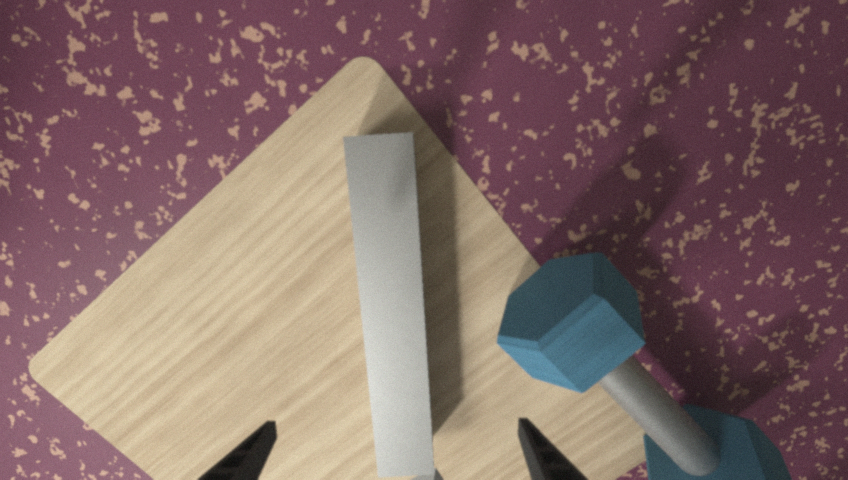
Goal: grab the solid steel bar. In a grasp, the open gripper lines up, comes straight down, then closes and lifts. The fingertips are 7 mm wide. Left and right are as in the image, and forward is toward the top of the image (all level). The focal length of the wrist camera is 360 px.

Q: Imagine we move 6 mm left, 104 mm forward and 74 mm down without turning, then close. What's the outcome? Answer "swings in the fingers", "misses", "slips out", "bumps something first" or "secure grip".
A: swings in the fingers

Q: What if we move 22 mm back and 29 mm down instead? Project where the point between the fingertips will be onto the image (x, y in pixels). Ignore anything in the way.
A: (402, 423)

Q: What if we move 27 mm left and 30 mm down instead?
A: (341, 378)

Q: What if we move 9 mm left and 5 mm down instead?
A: (375, 417)

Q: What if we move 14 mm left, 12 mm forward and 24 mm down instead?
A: (366, 362)

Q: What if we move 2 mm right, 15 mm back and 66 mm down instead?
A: (408, 364)
